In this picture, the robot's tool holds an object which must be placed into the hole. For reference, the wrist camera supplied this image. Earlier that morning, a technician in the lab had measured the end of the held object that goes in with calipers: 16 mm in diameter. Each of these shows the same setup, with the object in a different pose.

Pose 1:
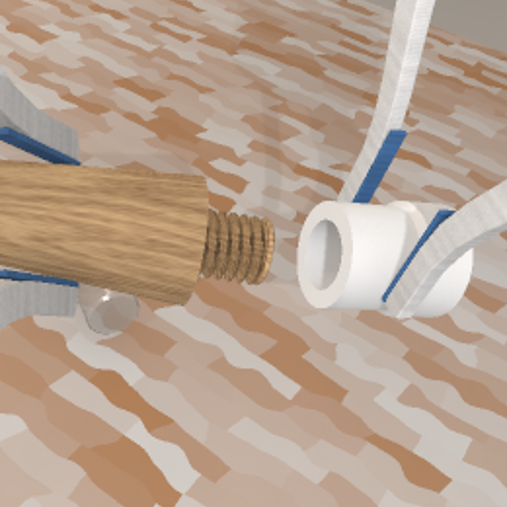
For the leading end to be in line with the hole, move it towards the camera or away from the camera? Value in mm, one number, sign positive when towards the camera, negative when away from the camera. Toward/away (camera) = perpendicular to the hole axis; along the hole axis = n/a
-4

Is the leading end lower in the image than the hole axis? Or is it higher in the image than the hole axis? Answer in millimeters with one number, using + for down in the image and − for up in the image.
0

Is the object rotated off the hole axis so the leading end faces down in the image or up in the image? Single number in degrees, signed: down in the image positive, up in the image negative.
5
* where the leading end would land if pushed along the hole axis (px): (331, 256)
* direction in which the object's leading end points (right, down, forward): [0.97, 0.12, 0.20]

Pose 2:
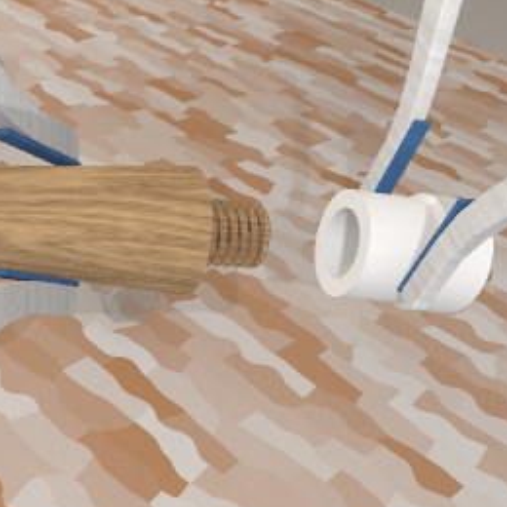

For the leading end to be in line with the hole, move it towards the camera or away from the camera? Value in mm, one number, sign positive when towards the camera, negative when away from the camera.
3

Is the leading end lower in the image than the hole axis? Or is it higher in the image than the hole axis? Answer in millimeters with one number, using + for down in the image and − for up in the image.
1

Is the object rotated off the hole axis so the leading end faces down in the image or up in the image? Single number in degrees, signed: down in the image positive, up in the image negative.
-3
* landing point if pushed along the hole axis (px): (334, 245)
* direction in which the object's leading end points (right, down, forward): [0.94, 0.01, 0.33]

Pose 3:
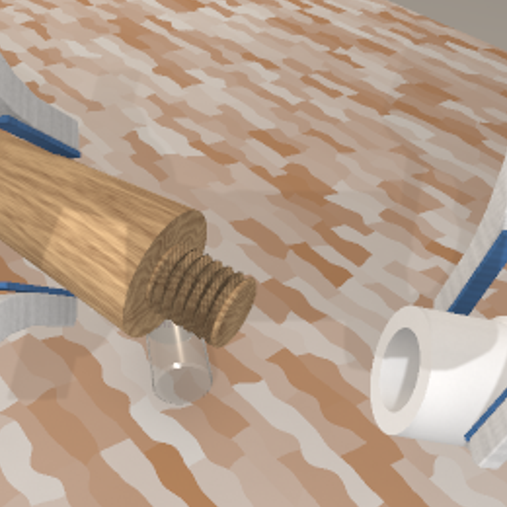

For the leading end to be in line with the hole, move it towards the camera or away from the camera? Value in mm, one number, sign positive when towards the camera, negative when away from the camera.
4

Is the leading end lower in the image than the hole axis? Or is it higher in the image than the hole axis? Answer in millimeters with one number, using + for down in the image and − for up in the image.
-5

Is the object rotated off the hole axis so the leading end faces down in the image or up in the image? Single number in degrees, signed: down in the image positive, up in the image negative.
19
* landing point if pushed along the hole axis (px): (394, 343)
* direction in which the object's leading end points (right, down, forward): [0.81, 0.48, -0.33]

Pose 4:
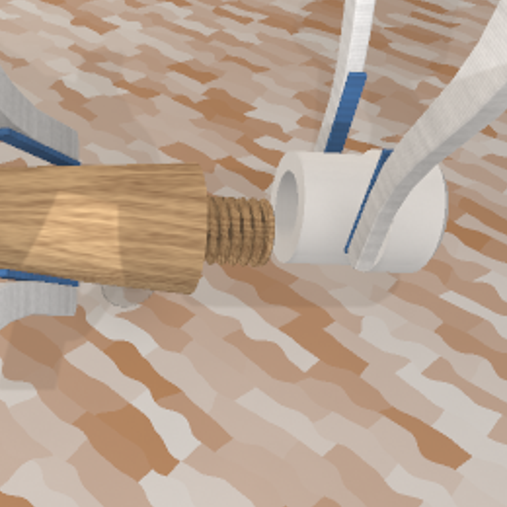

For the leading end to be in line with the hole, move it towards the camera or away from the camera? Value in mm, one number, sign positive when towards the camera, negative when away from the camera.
-4

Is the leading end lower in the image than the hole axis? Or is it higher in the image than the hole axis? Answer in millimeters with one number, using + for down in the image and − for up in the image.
6

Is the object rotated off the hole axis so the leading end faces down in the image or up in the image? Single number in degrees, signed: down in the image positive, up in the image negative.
1
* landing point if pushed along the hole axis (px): (290, 234)
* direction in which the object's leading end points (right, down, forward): [0.98, 0.02, 0.21]

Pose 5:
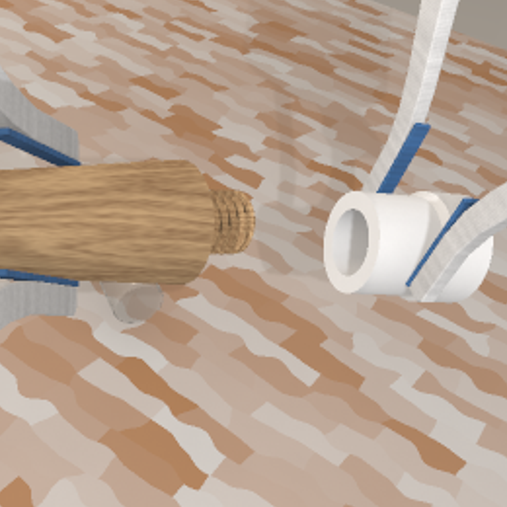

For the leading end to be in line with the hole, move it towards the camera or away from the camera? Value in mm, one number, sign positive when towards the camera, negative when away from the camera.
6

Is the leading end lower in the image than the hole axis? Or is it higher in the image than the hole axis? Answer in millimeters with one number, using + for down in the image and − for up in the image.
-3

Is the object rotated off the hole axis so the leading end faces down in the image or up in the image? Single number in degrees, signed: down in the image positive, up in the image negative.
-4
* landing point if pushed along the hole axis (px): (338, 229)
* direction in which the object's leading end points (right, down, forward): [0.85, -0.09, 0.52]
